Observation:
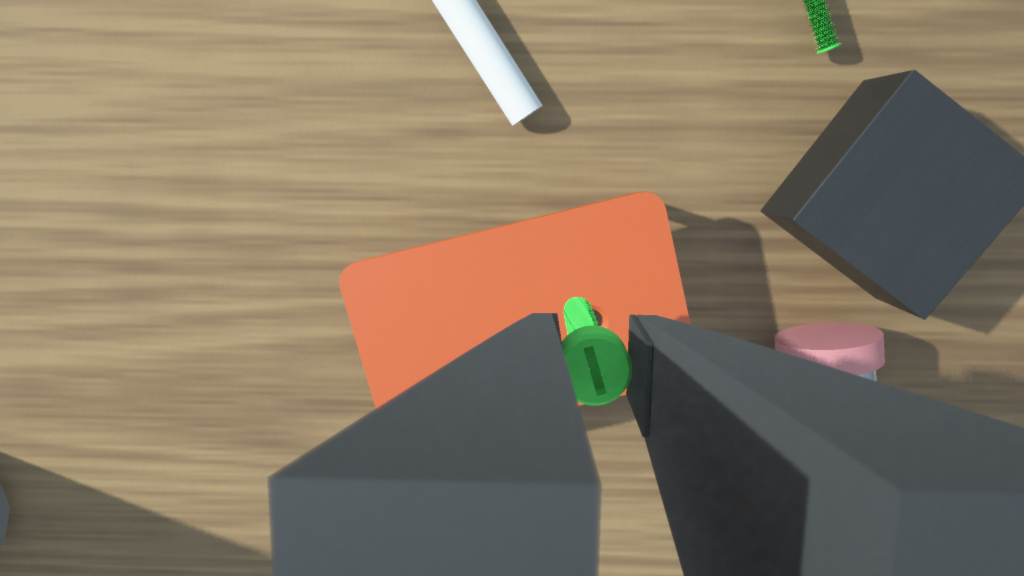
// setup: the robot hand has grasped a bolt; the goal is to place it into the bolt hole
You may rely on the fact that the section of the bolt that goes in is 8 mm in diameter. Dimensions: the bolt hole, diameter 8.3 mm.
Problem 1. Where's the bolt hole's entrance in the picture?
(590, 322)

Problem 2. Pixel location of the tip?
(577, 310)

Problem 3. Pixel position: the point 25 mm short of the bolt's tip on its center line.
(583, 332)

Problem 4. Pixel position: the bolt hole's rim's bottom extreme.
(590, 335)

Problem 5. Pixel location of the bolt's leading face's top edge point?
(577, 296)

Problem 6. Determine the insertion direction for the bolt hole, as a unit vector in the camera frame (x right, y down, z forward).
[0.03, -0.18, 0.98]

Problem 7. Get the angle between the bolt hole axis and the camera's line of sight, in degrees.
14

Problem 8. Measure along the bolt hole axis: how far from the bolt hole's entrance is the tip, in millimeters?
Can't tell exactly when looking along the axis: probably 19 to 44 mm. A side view would settle it.

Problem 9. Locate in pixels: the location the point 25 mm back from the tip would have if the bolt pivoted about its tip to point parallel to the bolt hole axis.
(583, 332)

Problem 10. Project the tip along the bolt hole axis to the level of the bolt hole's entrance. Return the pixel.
(571, 289)

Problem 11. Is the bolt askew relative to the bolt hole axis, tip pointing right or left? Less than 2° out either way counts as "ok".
ok

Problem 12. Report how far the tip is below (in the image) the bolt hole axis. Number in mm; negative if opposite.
-10.7

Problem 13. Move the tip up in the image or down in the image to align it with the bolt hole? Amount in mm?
10.7 mm down

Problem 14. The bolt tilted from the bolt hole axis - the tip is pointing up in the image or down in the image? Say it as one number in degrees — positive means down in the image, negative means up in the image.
0

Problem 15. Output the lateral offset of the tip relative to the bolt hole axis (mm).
12.4
